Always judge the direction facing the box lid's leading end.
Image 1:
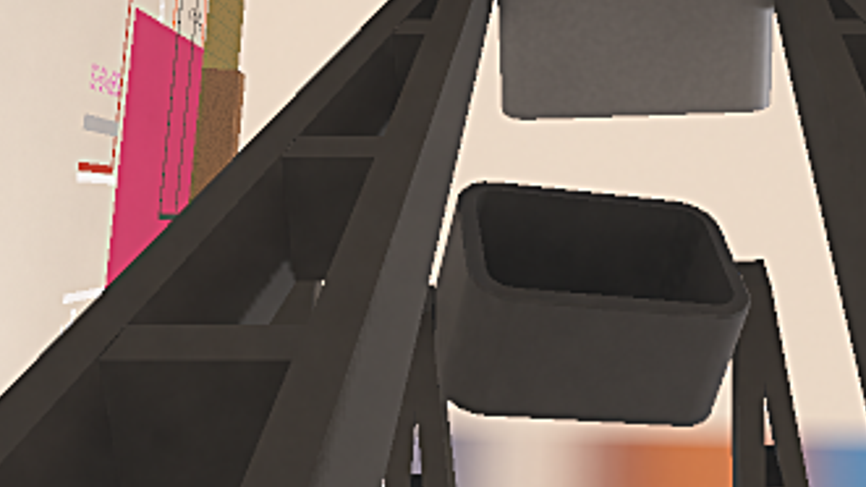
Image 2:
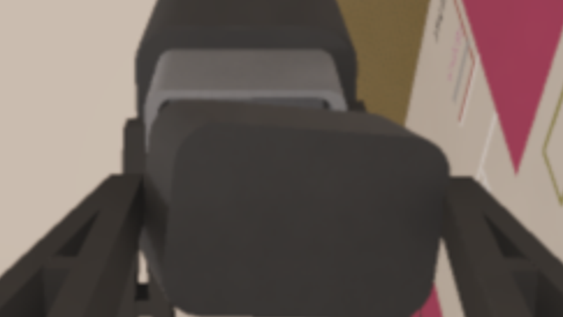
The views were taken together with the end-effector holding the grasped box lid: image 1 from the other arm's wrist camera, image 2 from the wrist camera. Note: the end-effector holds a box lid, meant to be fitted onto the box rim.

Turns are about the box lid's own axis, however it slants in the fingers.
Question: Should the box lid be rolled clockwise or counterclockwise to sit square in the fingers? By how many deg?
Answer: Clockwise, 7°
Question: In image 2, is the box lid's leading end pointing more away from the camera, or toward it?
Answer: Away
